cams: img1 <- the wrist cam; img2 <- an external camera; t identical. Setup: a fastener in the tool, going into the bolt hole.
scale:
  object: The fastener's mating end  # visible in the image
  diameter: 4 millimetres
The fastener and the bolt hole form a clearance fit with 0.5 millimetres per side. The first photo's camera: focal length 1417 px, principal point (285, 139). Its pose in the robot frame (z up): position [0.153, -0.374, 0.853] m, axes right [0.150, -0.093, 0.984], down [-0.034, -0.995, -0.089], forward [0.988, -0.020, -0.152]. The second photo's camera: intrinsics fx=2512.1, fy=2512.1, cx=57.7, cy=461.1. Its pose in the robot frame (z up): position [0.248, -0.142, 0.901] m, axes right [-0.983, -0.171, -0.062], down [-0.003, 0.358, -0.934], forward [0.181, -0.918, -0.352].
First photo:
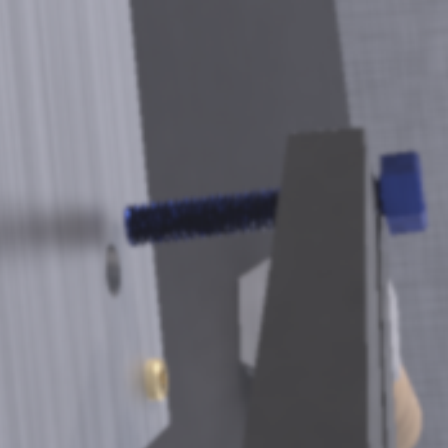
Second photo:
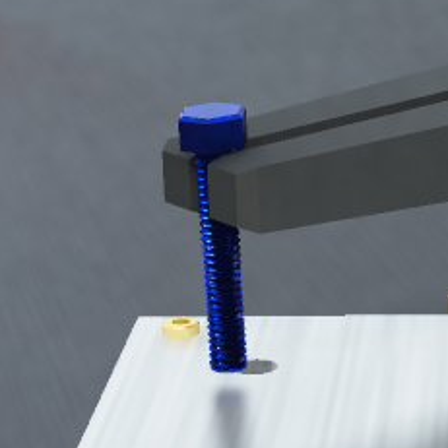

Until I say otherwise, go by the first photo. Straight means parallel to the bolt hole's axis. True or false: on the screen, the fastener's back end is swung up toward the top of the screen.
True
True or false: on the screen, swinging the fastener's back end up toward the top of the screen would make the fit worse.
True
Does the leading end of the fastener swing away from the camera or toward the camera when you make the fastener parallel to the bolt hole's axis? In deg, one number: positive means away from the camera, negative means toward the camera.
1
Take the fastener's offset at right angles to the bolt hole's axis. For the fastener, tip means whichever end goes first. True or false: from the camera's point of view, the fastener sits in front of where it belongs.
False
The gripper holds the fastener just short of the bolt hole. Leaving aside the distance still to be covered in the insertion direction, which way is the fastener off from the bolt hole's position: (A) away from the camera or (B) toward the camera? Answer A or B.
A
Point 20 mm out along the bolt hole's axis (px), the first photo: (335, 253)
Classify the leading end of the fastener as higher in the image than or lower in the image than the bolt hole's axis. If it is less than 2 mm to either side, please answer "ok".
Higher
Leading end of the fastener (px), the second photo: (228, 367)
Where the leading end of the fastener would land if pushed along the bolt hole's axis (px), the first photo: (115, 227)
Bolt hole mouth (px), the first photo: (113, 270)
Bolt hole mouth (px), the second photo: (254, 366)
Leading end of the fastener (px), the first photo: (128, 225)
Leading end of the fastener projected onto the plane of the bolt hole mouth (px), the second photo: (229, 378)
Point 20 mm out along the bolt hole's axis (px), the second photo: (247, 177)
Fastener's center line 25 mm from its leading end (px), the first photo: (404, 192)
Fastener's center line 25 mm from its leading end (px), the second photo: (212, 127)
